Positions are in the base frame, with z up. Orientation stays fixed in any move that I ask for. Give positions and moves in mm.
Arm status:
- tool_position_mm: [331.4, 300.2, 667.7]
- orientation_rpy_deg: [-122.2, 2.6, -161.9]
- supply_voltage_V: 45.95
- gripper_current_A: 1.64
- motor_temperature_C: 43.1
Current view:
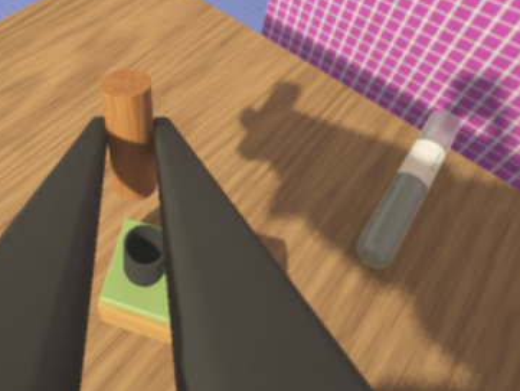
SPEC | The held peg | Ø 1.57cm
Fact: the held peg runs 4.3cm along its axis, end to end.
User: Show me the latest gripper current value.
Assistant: 1.64 A
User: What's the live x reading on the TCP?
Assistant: 331.4 mm
